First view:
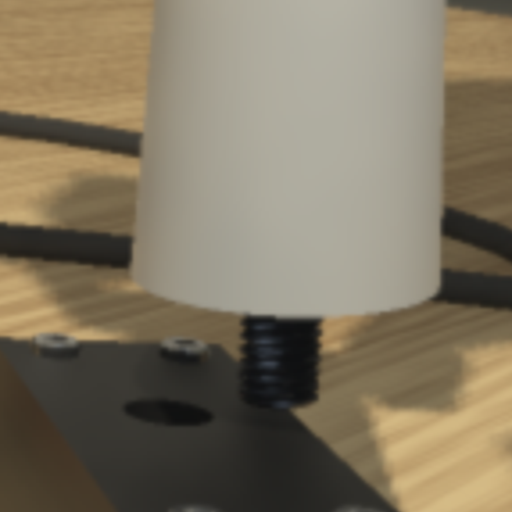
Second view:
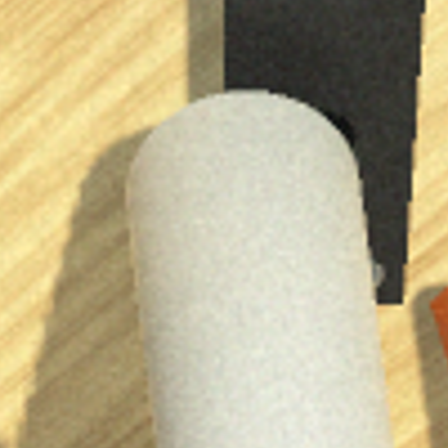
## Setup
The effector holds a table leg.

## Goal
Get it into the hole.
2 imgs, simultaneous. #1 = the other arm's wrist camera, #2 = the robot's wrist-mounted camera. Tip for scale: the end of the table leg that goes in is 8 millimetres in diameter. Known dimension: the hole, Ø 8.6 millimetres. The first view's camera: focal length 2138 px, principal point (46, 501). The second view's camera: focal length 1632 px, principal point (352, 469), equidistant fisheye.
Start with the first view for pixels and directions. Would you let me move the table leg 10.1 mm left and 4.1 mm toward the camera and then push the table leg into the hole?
Not yet. Tilt the table leg's back end 4° right, pivoting on its tip. Then make that move, and push it straight in.
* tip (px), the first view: (277, 398)
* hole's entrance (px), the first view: (168, 412)
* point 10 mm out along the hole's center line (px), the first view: (180, 308)
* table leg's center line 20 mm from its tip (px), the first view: (288, 189)
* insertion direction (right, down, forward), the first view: [-0.09, 0.94, 0.32]
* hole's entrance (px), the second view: (322, 140)
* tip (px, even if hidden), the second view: (237, 149)
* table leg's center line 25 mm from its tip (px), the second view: (250, 253)
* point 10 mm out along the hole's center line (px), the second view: (324, 178)
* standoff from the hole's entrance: 1.5 mm
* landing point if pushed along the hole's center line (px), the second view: (237, 143)
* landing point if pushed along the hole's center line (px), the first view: (275, 413)
